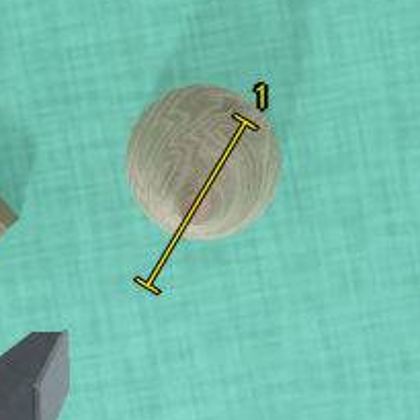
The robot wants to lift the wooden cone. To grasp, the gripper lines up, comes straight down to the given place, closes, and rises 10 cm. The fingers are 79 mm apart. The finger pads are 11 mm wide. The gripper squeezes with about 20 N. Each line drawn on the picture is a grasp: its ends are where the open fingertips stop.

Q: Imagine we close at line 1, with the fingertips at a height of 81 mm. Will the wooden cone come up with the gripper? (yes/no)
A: yes
